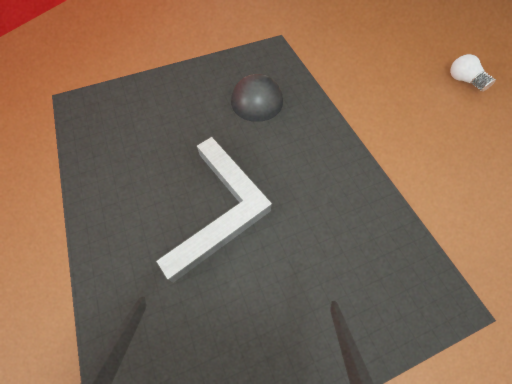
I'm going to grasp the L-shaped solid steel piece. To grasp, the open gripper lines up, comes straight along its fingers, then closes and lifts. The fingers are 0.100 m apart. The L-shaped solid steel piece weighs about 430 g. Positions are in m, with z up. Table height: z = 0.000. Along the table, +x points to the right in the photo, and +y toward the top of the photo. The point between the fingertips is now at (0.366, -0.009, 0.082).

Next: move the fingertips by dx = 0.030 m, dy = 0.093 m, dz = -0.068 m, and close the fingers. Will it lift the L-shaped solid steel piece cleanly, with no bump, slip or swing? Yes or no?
No

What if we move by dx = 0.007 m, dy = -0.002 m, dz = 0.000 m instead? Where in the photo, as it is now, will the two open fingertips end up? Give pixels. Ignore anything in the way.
(158, 304) and (345, 309)

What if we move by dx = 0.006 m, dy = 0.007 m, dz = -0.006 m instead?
(162, 289) and (337, 293)
